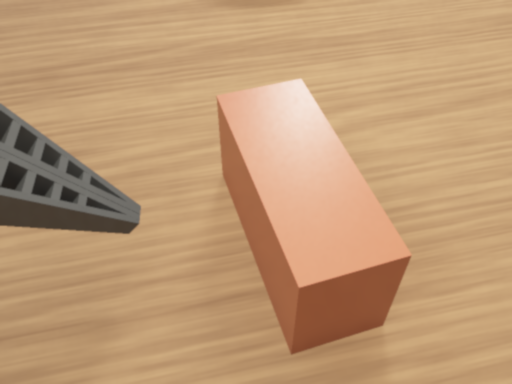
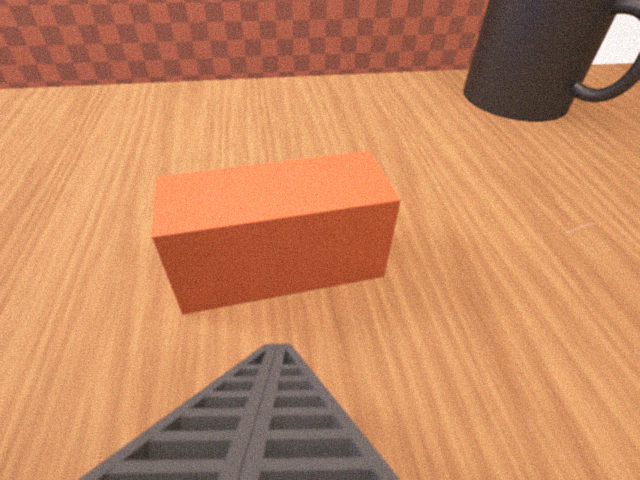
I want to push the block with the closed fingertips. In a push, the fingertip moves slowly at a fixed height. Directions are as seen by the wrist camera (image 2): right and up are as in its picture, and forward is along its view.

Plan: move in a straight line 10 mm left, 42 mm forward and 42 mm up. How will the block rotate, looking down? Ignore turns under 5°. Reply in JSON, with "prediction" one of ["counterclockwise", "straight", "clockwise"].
{"prediction": "clockwise"}
